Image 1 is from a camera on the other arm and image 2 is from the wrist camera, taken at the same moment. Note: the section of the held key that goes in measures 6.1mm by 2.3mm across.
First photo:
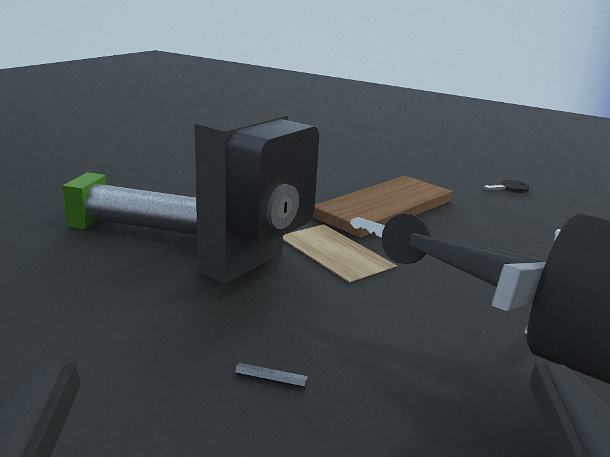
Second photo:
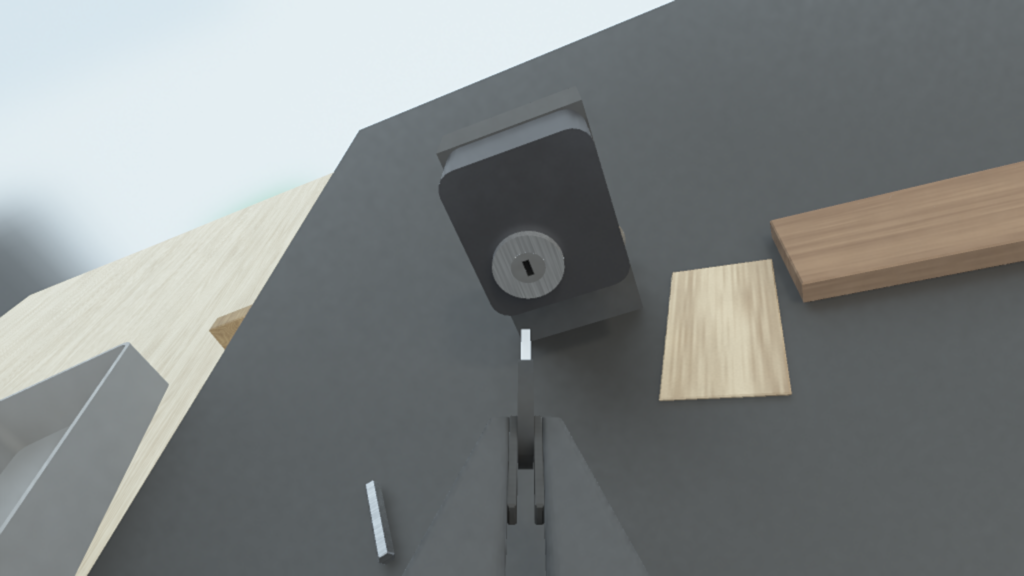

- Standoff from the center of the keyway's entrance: 42 mm
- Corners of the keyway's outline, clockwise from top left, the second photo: [521, 261], [528, 259], [534, 274], [527, 276]
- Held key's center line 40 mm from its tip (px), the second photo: [525, 444]
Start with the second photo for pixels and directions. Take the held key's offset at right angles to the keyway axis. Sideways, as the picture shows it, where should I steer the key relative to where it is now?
Further right
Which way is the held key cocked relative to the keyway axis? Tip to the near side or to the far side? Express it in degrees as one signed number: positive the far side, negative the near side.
0
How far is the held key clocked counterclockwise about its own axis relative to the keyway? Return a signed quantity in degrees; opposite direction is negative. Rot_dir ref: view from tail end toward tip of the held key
-20
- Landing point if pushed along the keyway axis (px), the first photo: [285, 200]
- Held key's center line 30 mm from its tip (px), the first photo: [404, 238]
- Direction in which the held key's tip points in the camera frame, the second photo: [0.00, -0.53, 0.85]
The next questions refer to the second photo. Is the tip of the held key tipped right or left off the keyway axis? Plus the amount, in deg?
Right, 1°
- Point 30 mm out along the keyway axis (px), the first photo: [330, 222]
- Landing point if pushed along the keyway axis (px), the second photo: [523, 258]
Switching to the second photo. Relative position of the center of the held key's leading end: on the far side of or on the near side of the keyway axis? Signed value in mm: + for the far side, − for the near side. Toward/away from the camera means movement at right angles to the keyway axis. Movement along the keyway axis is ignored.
-4
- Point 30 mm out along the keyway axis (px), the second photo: [530, 317]
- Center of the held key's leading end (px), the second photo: [525, 332]
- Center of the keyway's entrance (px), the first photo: [285, 207]
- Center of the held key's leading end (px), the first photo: [351, 221]
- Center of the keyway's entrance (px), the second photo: [528, 268]
